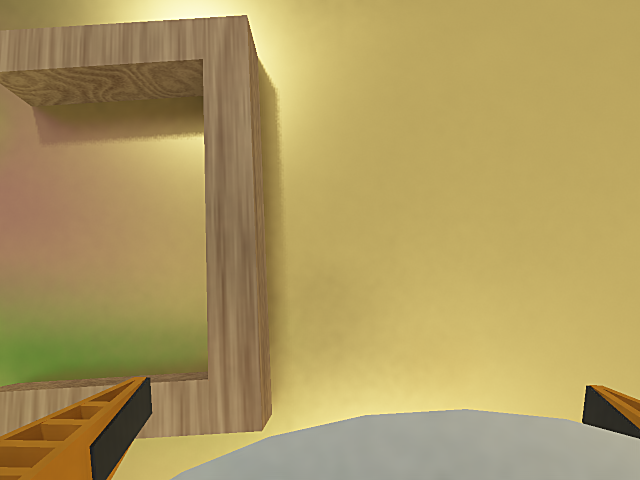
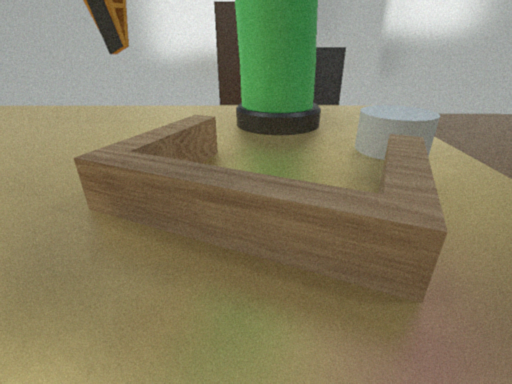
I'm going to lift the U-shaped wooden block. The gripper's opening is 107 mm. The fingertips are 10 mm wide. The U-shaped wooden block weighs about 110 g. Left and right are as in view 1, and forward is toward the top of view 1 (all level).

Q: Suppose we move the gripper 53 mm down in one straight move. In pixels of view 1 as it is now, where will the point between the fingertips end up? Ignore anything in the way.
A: (353, 374)

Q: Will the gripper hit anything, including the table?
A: Yes.
